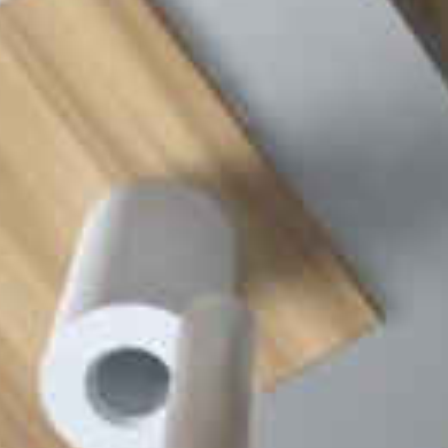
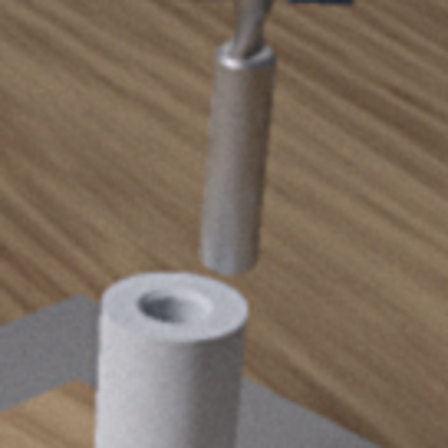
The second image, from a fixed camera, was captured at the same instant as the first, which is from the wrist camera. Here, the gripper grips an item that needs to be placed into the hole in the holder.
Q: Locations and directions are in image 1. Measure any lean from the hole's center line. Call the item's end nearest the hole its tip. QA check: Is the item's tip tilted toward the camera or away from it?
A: The tip is tilted 4° toward the camera.
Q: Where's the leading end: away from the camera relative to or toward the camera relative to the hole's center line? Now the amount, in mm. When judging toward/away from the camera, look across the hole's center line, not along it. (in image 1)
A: Toward, 9.6 mm
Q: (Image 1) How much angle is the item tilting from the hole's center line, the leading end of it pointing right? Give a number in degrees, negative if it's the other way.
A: 0
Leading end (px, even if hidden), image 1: (218, 323)
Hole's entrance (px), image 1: (132, 387)
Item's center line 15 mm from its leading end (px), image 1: (208, 413)
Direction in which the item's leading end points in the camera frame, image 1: [0.02, -0.41, 0.91]
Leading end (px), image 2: (228, 263)
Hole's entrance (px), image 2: (174, 305)
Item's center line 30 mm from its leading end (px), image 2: (246, 56)
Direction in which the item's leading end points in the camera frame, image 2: [-0.06, 0.81, 0.59]
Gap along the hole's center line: 1.6 mm
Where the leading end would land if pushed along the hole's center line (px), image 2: (227, 273)
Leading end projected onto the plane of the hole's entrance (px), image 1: (219, 315)
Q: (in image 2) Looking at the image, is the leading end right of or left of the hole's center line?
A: Right
